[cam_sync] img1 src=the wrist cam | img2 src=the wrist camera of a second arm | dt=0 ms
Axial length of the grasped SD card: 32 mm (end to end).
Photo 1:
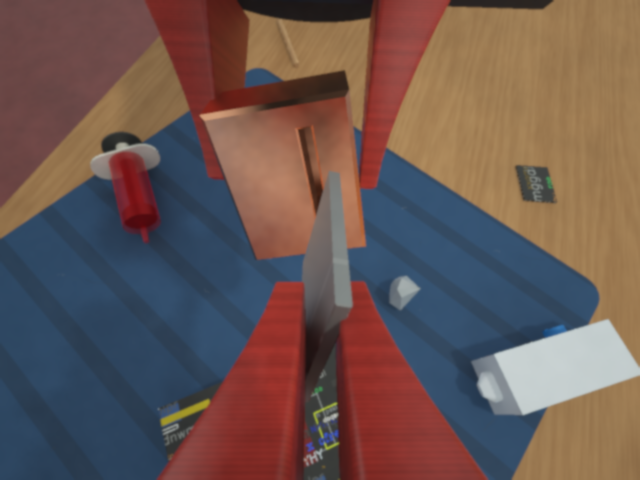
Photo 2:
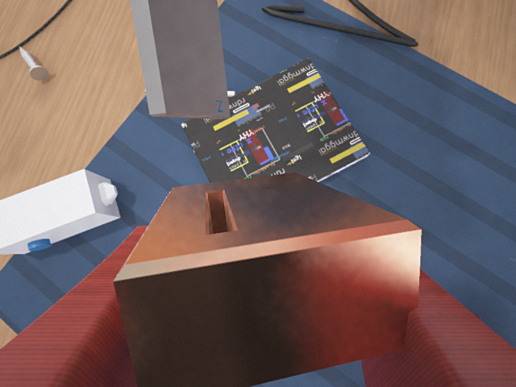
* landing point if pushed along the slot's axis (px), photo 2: (211, 203)
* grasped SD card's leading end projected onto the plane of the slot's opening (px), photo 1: (319, 187)

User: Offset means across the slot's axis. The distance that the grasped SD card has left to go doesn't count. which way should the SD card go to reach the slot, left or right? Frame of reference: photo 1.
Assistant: left
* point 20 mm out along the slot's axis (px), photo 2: (200, 72)
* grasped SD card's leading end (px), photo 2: (200, 117)
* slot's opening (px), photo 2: (217, 205)
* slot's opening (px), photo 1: (314, 179)
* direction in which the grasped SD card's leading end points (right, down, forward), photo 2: [0.09, 0.97, 0.22]
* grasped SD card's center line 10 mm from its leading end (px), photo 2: (191, 47)
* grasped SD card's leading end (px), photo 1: (319, 221)

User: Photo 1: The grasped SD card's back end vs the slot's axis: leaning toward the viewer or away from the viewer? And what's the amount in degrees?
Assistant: 0 deg
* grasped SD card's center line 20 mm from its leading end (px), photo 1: (319, 294)

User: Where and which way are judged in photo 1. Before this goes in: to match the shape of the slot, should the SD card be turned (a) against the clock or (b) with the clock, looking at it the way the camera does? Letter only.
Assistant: a

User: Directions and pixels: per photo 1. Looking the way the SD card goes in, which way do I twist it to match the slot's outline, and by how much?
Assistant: Counterclockwise, 23°
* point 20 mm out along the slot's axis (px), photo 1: (313, 232)
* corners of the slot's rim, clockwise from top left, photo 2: (207, 191), (222, 189), (234, 229), (208, 233)

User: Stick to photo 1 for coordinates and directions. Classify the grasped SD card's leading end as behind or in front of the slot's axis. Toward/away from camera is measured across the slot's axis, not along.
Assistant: behind

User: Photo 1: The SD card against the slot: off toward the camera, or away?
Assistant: away

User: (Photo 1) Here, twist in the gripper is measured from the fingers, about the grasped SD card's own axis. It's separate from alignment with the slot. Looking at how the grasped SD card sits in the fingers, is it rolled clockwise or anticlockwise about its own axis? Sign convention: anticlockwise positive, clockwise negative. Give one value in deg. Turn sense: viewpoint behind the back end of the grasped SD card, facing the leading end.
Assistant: -14
